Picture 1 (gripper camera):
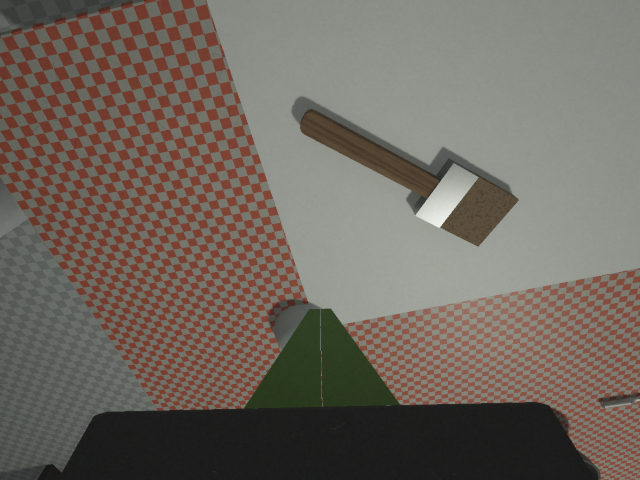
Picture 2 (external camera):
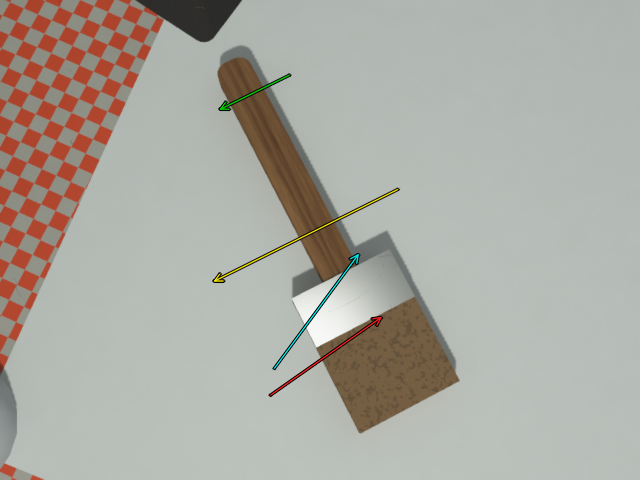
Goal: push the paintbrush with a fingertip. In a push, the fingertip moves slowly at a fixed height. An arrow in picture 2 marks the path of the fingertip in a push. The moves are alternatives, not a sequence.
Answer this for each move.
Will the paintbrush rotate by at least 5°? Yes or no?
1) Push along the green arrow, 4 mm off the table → Yes
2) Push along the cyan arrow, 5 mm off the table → Yes
